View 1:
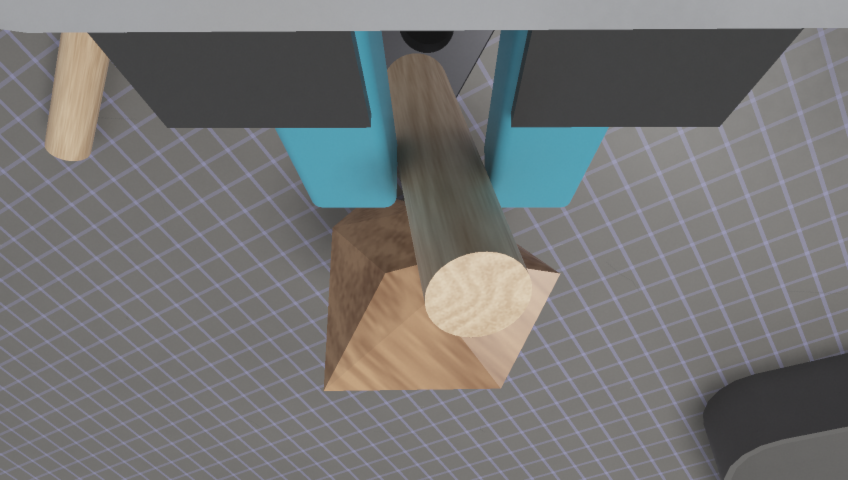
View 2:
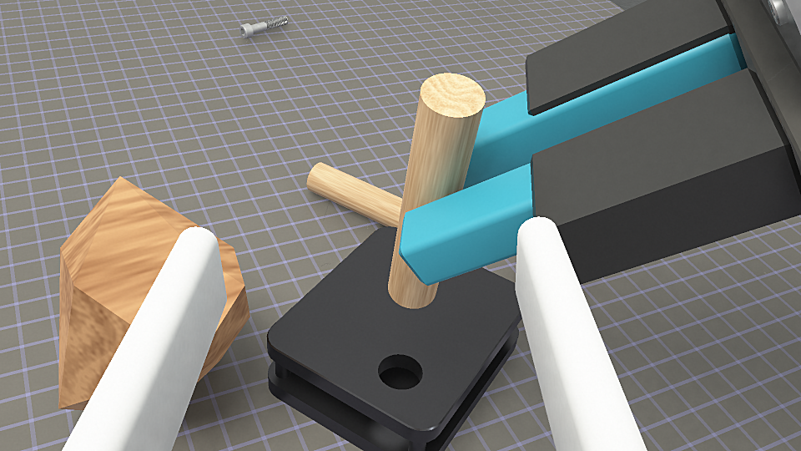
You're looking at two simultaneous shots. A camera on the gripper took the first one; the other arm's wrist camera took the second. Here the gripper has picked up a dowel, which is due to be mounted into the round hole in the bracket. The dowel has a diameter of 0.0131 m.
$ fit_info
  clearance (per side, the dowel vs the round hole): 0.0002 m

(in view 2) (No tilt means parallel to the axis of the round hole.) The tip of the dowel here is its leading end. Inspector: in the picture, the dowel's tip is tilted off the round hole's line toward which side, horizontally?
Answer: Left
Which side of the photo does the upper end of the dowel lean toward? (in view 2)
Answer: The right.
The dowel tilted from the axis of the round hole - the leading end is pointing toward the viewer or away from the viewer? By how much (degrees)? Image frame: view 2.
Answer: 11° away
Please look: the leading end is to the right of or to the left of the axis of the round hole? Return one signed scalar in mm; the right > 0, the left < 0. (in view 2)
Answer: -0.1
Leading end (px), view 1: (415, 85)
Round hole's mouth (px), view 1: (426, 26)
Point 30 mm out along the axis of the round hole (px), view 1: (417, 75)
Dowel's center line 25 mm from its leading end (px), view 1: (431, 139)
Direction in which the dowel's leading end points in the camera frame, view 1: [-0.12, -0.56, 0.82]
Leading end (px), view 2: (412, 288)
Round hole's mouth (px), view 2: (400, 371)
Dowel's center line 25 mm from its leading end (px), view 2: (424, 230)
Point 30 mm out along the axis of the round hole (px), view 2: (410, 300)
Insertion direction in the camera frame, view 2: [-0.09, 0.76, 0.64]
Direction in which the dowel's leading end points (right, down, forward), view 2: [-0.11, 0.62, 0.78]
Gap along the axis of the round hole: 34.7 mm
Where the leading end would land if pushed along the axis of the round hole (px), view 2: (400, 371)
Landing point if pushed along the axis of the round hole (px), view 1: (426, 26)
